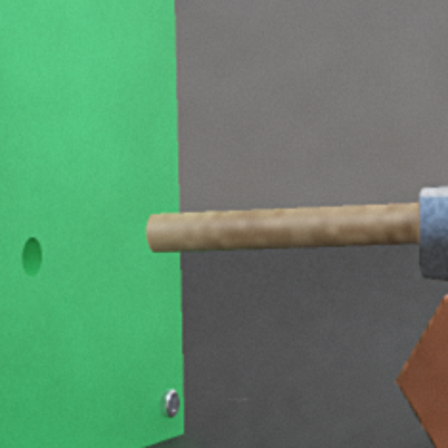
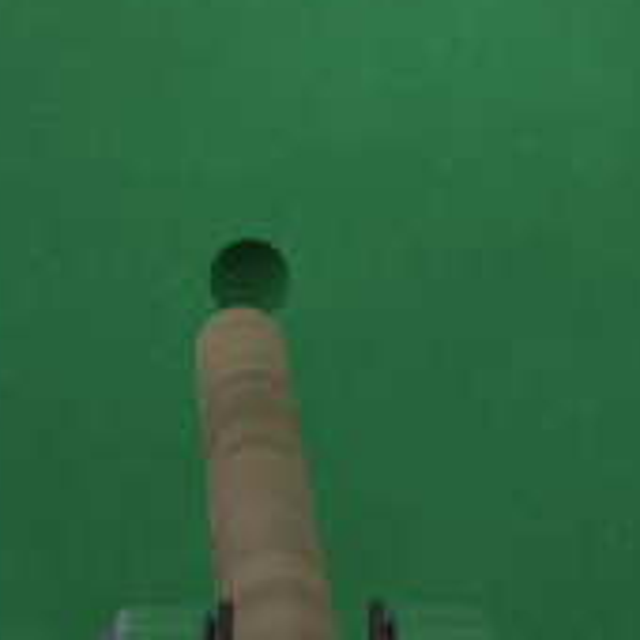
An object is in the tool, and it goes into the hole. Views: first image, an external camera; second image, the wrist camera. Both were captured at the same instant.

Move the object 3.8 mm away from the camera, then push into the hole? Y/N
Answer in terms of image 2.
No. Tilt the object's back end 4° left and 3° away from the camera, pivoting on its leading end. Then make that move, and slide it straight in.
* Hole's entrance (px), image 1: [32, 256]
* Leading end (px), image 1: [154, 233]
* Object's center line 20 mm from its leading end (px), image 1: [291, 228]
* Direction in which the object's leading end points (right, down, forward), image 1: [-0.86, 0.03, 0.50]
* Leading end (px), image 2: [240, 352]
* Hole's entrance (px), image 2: [249, 279]
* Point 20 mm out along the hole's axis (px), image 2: [242, 418]
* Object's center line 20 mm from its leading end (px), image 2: [260, 502]
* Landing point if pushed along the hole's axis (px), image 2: [247, 223]
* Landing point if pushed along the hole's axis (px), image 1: [30, 229]
